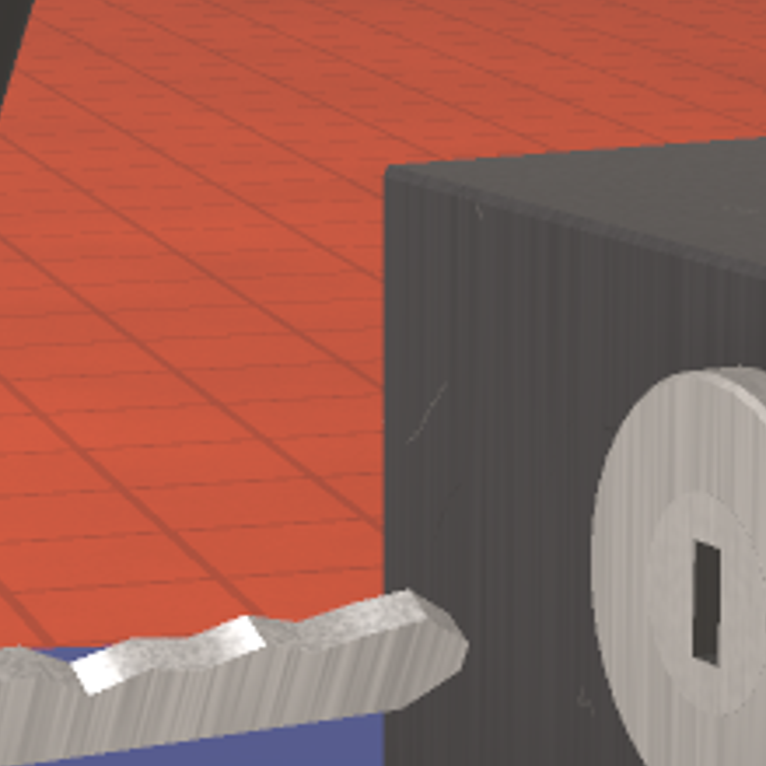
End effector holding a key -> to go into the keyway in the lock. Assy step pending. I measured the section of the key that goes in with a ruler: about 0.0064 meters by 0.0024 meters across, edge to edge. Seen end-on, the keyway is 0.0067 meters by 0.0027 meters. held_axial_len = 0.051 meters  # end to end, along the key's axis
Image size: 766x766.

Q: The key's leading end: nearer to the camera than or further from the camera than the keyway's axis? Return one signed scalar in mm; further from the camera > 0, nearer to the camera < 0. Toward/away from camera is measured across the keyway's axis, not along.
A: 0.5

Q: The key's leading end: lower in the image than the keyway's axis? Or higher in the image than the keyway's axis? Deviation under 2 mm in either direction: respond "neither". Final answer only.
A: neither

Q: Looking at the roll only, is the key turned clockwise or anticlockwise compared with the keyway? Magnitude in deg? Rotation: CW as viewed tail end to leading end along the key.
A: 28° clockwise

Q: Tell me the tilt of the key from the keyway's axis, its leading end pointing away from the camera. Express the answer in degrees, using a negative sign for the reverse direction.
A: 0

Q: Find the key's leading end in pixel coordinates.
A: (454, 642)

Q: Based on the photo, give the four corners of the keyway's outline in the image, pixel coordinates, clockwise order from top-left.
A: (694, 538), (721, 548), (719, 667), (692, 656)

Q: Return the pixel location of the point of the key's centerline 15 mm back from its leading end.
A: (199, 677)

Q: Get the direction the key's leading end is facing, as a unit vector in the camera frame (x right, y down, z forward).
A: [0.85, -0.09, 0.52]

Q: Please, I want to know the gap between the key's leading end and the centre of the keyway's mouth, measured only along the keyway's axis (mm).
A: 15.6

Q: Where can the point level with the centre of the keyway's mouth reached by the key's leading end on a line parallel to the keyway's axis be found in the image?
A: (702, 607)
